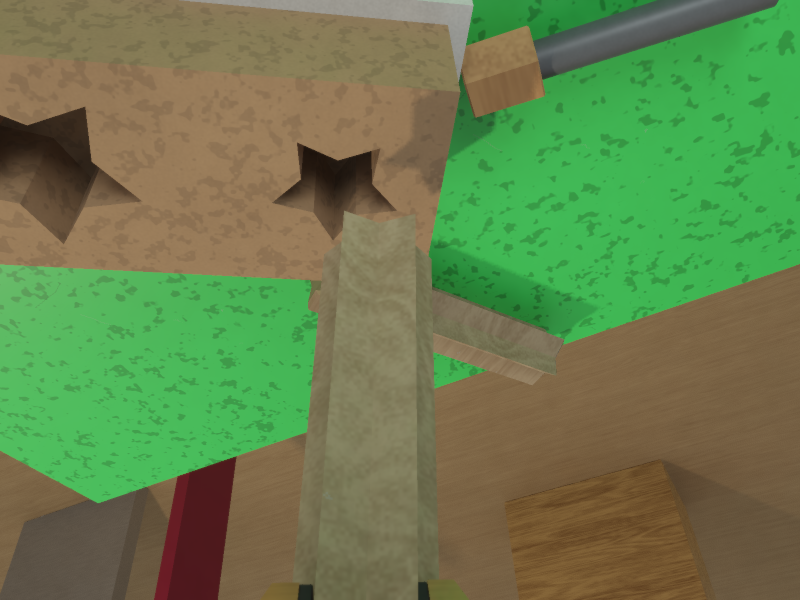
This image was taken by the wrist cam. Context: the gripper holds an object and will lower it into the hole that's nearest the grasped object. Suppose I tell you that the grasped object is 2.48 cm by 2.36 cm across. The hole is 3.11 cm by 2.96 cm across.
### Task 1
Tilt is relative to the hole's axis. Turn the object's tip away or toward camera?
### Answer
away
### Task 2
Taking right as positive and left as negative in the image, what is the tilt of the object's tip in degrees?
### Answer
3°
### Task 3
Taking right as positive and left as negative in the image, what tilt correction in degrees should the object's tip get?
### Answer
-3°
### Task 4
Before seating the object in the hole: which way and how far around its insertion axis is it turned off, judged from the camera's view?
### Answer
counterclockwise 4°
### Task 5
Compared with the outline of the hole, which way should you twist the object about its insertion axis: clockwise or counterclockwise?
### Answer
Twist it clockwise.
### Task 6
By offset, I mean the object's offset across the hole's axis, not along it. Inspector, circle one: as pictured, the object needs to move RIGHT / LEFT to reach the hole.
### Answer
Left
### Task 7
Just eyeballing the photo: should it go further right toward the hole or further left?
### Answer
It should go further left.
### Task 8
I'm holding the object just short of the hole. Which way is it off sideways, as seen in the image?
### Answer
Right.
